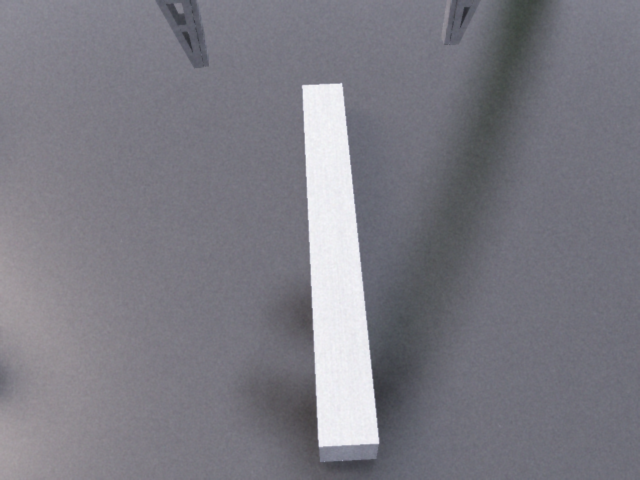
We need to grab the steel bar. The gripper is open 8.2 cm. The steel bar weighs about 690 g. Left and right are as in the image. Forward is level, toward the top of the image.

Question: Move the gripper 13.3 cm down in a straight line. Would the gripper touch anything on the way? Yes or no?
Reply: Yes
